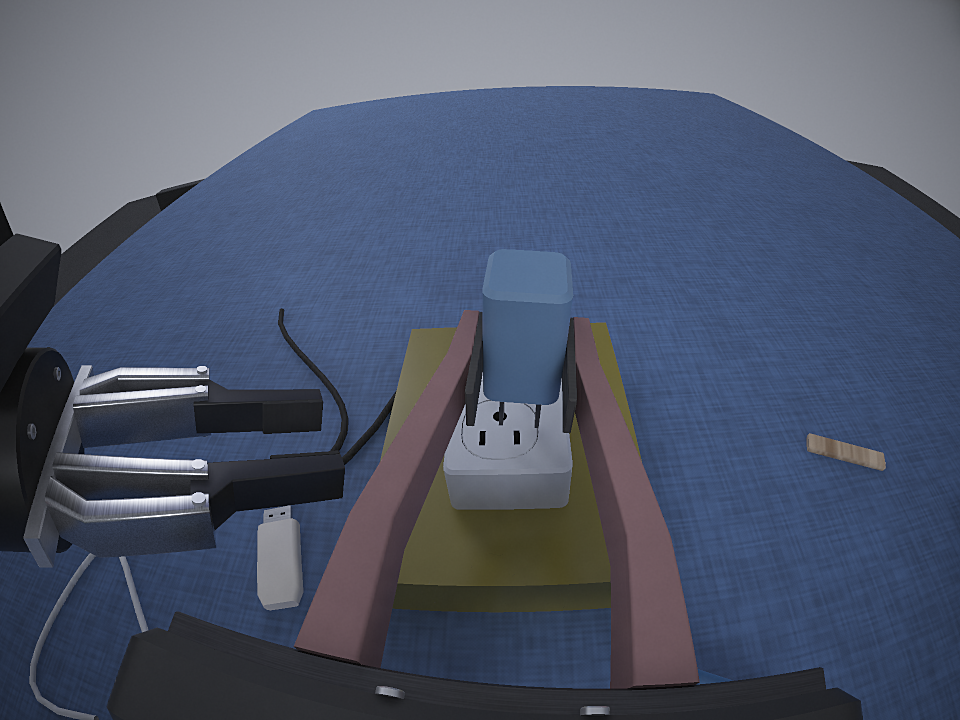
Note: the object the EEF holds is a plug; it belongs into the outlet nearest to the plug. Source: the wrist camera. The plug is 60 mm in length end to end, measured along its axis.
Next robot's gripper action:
Tilt the plug's top 4° left and 3° to the far side, pivoting on its leading end. Twist it 4° counterclockwise, as seen from its top. Move the plug 7.8 mm left and 1.3 mm to the near side. Then guide it straight in.
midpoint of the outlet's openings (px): (499, 427)
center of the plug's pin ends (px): (519, 410)
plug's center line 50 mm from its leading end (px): (527, 298)
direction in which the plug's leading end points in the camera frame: [0.01, 0.74, 0.67]

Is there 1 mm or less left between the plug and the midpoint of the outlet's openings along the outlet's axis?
no
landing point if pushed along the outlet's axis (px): (520, 424)
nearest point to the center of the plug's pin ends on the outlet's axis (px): (498, 413)
